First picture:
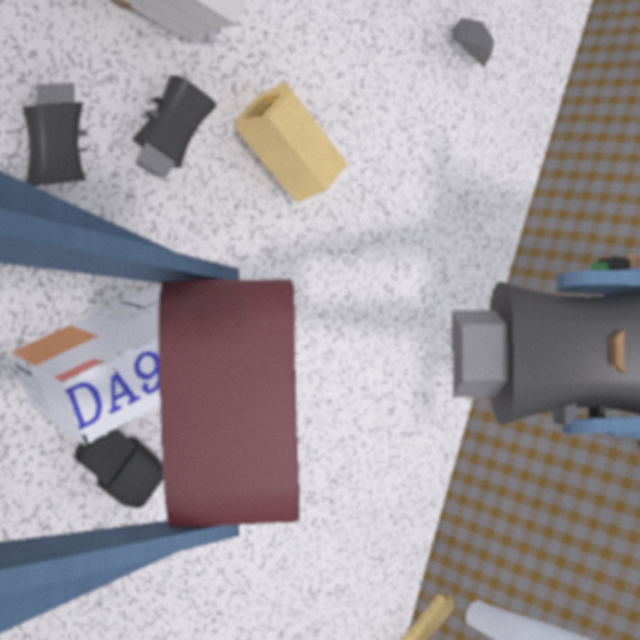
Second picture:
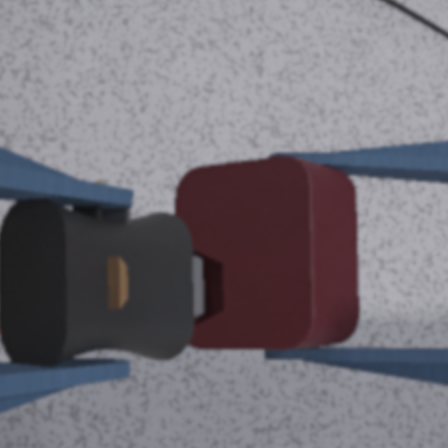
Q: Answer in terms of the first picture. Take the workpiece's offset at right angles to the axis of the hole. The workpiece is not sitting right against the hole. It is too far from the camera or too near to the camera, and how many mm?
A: Too near to the camera, by 13.7 mm.
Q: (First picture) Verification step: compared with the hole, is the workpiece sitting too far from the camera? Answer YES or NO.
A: NO
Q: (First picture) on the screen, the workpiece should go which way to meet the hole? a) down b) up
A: a
